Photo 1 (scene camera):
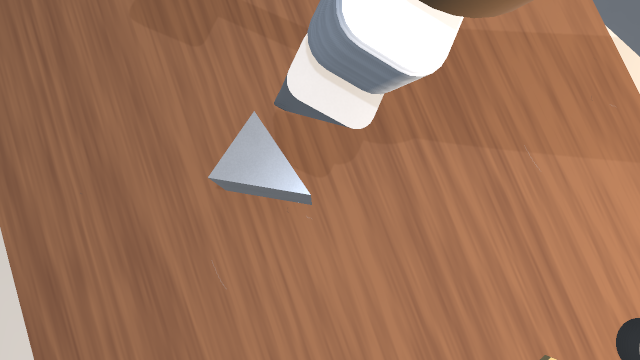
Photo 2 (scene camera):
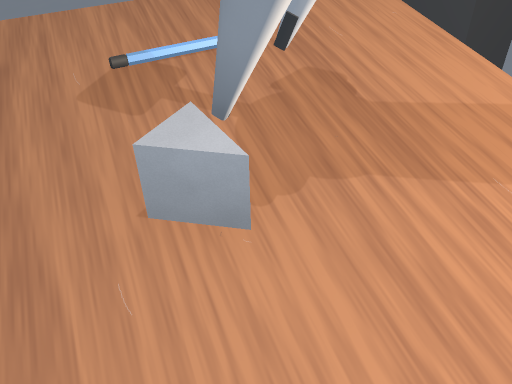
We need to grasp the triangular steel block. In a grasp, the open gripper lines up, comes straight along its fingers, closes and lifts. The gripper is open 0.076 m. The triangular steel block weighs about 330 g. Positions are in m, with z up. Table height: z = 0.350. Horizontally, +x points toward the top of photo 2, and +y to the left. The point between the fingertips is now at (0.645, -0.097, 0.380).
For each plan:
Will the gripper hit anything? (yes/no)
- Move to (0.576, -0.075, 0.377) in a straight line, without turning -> yes
